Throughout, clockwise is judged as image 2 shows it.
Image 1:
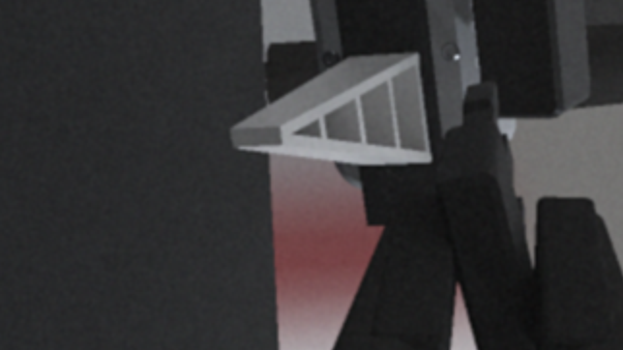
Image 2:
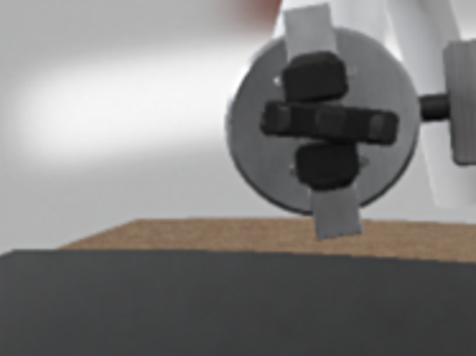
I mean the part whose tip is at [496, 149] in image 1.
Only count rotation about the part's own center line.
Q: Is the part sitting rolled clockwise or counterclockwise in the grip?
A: Clockwise
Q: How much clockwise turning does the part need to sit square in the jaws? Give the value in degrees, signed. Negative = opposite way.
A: -14
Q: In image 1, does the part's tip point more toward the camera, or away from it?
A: Away
